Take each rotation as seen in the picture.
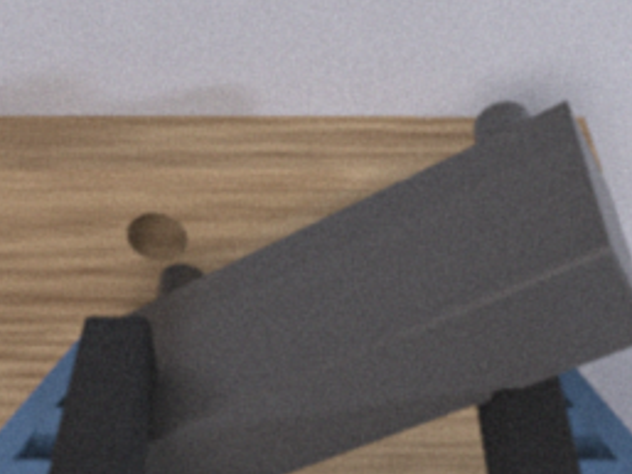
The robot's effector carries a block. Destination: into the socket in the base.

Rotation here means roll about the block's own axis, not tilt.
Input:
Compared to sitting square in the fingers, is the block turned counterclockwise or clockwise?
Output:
counterclockwise
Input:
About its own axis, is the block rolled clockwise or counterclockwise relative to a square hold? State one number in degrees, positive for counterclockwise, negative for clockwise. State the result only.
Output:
32
